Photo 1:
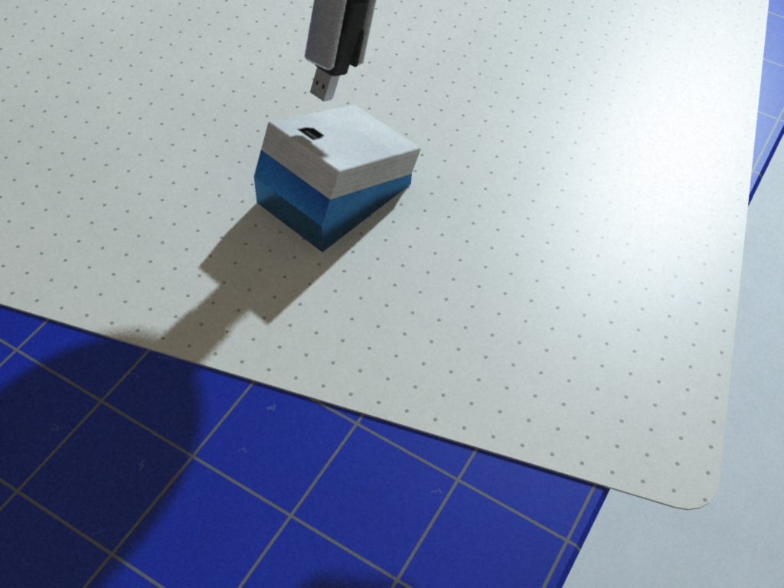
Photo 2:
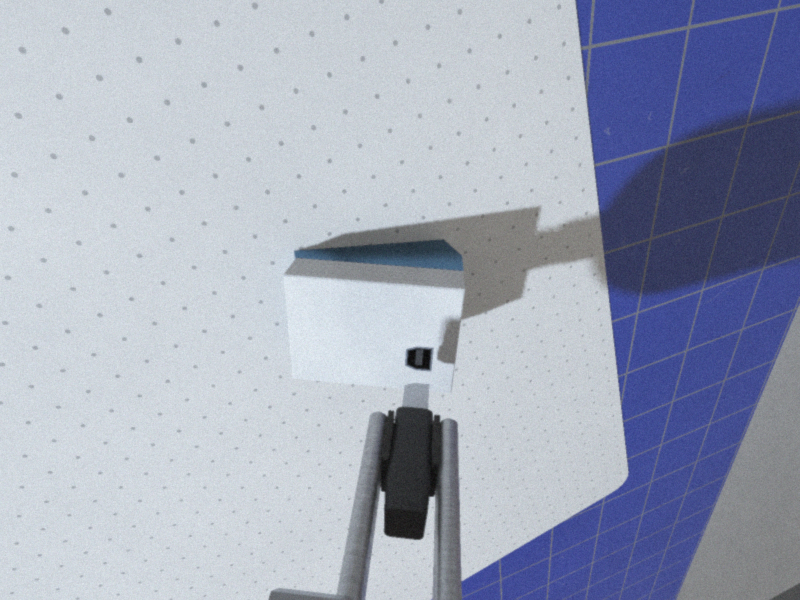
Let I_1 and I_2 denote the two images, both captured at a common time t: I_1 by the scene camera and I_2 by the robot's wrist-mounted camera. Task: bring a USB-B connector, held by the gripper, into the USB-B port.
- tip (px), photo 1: (322, 96)
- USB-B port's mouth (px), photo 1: (311, 133)
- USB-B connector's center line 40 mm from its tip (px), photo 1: (350, 3)
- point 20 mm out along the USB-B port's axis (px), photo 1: (324, 90)
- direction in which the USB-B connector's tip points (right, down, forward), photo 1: [-0.31, 0.78, 0.54]
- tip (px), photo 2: (416, 392)
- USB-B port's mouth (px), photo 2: (418, 358)
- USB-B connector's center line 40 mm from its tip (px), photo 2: (405, 514)
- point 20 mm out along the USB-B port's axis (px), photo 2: (415, 399)
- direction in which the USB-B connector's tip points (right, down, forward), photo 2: [0.09, -0.47, 0.88]
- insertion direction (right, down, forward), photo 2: [0.08, -0.47, 0.88]
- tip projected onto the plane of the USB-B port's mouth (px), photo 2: (419, 358)
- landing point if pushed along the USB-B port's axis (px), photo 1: (311, 133)
